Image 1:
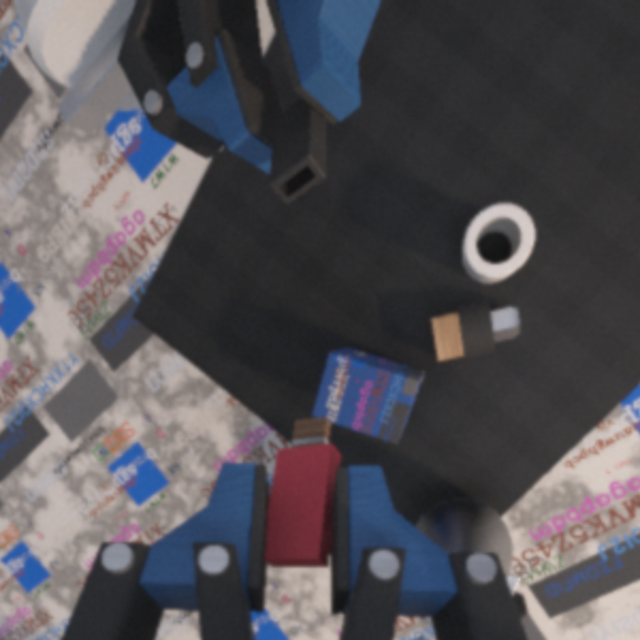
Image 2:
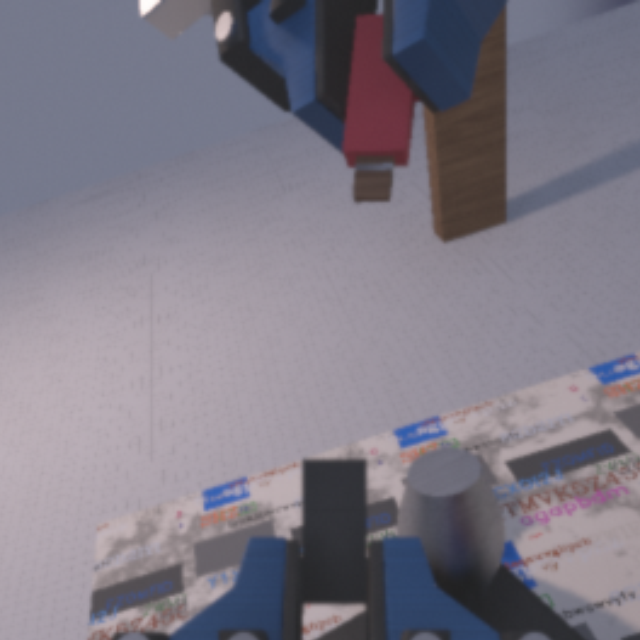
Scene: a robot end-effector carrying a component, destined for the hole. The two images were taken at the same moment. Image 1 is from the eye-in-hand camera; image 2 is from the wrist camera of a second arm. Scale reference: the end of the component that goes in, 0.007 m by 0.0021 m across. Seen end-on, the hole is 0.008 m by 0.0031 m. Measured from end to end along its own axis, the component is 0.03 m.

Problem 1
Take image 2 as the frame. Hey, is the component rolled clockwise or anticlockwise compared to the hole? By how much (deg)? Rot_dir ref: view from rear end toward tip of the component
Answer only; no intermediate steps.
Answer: Clockwise, 14 degrees
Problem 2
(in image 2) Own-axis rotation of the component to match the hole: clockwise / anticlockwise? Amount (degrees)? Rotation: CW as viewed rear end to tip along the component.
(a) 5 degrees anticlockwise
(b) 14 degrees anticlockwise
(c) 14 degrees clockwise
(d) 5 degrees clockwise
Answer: b
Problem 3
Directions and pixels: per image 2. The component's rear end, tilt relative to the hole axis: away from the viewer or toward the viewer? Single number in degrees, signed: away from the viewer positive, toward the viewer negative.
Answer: 0
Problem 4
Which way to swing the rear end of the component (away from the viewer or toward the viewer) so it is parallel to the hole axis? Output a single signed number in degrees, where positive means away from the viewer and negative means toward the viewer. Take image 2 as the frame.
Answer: 0
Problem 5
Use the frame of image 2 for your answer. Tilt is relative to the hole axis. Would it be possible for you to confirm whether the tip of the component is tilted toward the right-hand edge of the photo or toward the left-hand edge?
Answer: It is tilted toward the left-hand edge.
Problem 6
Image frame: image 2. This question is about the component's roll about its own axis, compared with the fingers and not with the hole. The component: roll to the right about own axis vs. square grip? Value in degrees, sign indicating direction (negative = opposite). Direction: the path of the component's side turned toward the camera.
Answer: +25
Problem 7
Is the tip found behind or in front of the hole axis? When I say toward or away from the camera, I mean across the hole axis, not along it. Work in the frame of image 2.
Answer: Behind
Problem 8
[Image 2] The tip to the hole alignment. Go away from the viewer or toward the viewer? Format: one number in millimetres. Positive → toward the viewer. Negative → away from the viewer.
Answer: +16
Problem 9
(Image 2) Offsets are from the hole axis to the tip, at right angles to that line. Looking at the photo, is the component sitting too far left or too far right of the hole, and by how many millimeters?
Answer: Too far right, 6 mm
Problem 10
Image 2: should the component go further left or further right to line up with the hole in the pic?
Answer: further left
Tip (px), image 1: (312, 421)
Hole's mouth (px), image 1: (297, 181)
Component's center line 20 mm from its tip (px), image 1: (301, 512)
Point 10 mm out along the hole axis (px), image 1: (296, 213)
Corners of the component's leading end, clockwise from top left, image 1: (295, 420), (326, 416), (330, 421), (299, 425)
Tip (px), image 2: (371, 199)
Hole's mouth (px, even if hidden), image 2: (334, 460)
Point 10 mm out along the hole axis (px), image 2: (334, 398)
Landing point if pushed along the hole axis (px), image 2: (369, 469)
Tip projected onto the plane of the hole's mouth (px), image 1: (316, 251)
